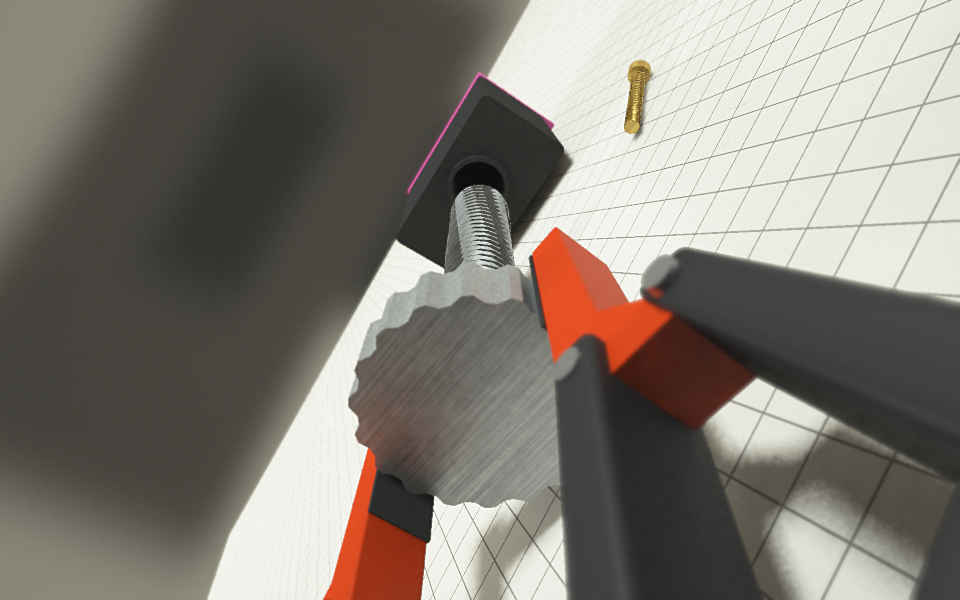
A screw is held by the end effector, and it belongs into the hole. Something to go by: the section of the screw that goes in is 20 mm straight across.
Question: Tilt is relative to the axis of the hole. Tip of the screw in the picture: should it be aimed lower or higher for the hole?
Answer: lower

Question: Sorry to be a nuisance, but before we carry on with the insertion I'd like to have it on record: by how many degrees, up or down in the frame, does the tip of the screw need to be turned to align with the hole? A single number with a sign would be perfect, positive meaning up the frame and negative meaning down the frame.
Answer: -2°

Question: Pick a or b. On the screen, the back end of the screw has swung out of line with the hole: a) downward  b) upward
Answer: a

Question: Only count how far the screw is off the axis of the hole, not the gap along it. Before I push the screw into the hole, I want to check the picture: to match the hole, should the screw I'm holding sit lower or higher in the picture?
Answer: lower

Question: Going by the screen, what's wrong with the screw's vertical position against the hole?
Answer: It's high

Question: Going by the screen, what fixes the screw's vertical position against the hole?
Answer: Bring it lower
